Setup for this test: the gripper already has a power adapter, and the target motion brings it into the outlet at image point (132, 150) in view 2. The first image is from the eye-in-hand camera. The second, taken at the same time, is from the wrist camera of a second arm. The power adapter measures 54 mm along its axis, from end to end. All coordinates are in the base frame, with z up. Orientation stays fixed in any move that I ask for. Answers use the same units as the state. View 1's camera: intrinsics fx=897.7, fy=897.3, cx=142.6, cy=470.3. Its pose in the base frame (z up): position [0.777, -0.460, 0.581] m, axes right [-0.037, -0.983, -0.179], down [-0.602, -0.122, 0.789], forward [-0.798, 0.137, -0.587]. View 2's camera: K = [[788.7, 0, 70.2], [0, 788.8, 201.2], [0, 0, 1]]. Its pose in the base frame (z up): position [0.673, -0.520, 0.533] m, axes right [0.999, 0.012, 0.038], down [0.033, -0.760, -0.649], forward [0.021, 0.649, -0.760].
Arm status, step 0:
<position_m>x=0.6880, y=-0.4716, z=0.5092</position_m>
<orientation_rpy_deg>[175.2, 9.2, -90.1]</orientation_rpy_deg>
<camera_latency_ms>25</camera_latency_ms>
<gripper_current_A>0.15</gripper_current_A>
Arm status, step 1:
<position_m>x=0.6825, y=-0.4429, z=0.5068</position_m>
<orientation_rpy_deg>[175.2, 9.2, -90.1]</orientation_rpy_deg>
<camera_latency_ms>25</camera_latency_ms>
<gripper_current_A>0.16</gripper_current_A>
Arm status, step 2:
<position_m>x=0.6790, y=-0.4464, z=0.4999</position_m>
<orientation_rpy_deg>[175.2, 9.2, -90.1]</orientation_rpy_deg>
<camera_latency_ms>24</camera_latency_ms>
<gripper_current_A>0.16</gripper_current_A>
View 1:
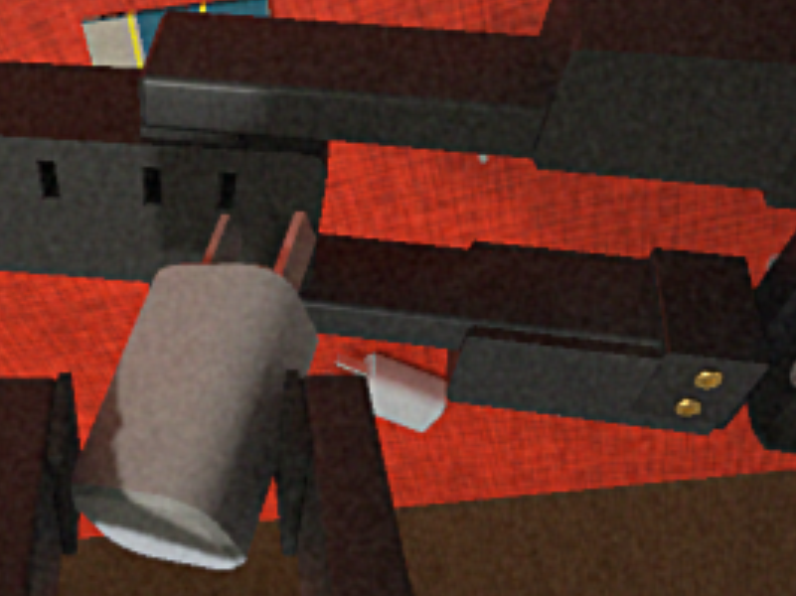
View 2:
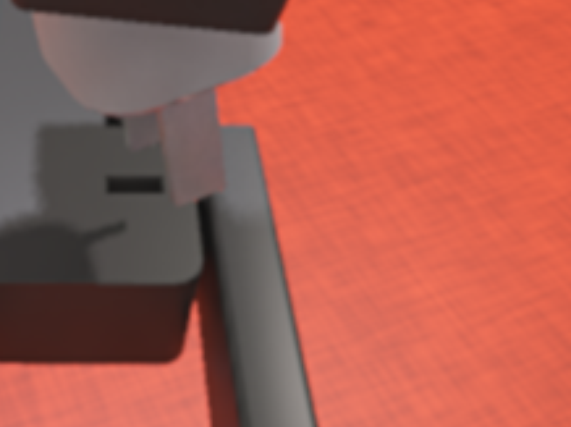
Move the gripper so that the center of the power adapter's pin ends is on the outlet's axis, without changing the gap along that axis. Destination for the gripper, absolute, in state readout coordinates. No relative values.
x=0.6751, y=-0.4323, z=0.5000
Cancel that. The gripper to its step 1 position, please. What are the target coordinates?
x=0.6825, y=-0.4429, z=0.5068
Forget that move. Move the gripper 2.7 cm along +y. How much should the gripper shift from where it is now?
x=0.0000, y=0.0270, z=0.0000
